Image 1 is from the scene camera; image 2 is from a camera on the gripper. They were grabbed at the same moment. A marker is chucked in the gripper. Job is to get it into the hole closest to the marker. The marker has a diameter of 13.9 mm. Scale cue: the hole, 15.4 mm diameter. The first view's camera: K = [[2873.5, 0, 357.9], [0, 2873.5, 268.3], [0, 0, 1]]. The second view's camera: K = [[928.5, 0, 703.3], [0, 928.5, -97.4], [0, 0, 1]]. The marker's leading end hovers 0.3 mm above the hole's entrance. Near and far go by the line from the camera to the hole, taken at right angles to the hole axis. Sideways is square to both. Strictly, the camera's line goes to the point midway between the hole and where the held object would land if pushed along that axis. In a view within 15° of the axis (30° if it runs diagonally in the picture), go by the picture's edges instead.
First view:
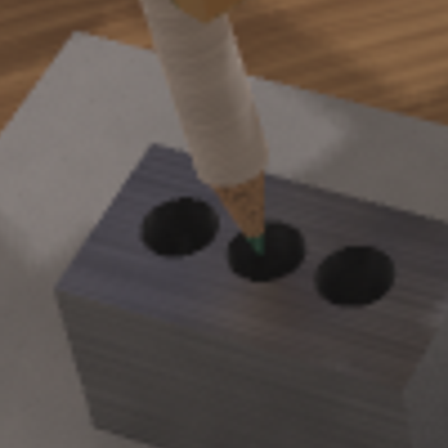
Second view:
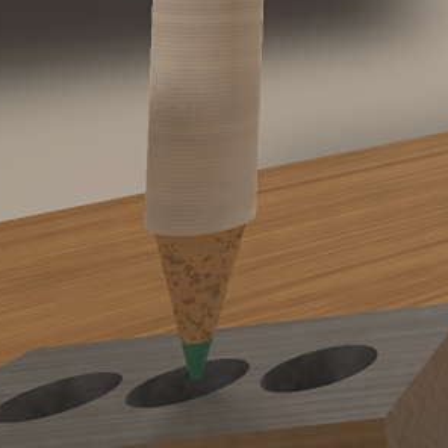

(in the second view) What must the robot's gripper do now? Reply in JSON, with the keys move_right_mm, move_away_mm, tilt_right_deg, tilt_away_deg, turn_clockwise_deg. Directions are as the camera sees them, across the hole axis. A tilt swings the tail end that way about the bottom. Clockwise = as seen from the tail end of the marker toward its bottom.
{"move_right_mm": -0.9, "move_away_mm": -0.3, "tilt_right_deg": -5, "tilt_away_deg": 8, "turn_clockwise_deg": 0}
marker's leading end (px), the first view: [261, 252]
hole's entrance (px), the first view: [266, 251]
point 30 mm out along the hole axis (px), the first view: [243, 141]
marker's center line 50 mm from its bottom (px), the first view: [195, 43]
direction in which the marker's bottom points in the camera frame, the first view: [0.21, 0.74, 0.64]
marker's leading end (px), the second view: [195, 377]
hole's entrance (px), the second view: [188, 381]
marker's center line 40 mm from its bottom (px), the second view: [206, 94]
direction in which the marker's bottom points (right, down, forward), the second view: [-0.03, 1.00, -0.01]
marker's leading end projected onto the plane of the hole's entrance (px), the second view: [196, 379]
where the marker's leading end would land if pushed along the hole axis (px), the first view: [261, 253]

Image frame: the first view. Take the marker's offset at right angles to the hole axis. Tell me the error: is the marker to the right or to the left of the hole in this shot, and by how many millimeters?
To the left, 1 millimeter
